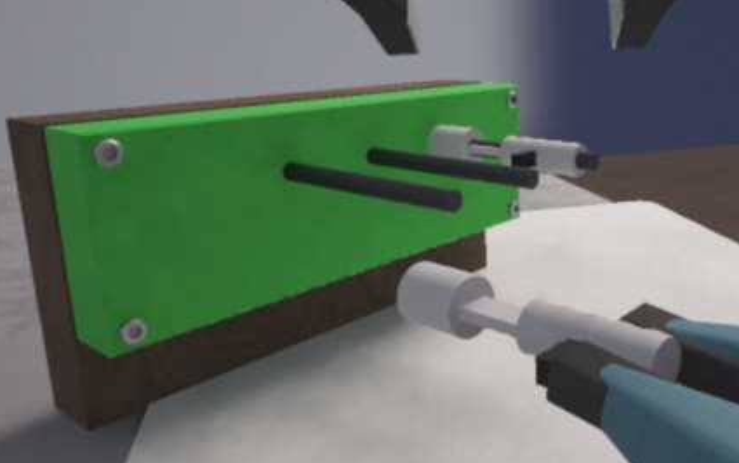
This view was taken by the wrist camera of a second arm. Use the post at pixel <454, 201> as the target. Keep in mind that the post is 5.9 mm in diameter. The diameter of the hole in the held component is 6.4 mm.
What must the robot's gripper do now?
Tilt the held component's back end 3.1° away from the camera, pivoting on its leading end. Move the held component 0.0221 m up in the image and 0.0123 m away from the camera. Then push it straight on.
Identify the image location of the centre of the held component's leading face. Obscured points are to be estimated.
(420, 291)
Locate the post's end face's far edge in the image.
(462, 203)
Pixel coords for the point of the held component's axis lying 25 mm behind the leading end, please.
(502, 316)
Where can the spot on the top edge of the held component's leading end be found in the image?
(427, 261)
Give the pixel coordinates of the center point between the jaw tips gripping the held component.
(599, 346)
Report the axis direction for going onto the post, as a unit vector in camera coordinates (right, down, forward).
[-0.80, -0.12, 0.58]
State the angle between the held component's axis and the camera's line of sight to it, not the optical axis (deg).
43.4
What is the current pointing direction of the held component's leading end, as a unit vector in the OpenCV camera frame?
[-0.77, -0.11, 0.63]
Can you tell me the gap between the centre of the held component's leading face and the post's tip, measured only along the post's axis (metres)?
0.0079
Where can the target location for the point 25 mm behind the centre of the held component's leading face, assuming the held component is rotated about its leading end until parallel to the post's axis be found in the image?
(507, 317)
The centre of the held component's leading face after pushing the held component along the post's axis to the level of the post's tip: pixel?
(395, 284)
